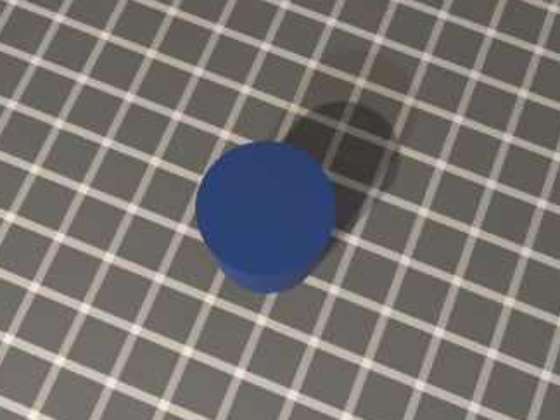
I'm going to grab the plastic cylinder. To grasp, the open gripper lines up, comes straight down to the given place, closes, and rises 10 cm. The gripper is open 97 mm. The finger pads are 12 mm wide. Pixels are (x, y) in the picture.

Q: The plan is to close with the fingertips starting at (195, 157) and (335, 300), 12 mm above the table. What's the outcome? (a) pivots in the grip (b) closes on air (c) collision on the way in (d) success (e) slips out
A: d
